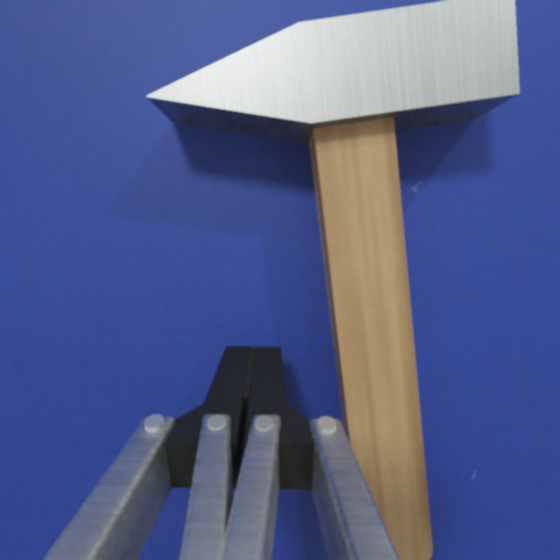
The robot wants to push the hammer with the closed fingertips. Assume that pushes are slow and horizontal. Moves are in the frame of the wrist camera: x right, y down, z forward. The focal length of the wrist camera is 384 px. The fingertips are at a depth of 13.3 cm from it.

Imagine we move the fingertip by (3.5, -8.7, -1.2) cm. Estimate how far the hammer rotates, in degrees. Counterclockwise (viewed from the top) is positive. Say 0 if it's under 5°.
23

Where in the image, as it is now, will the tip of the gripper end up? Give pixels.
(361, 98)
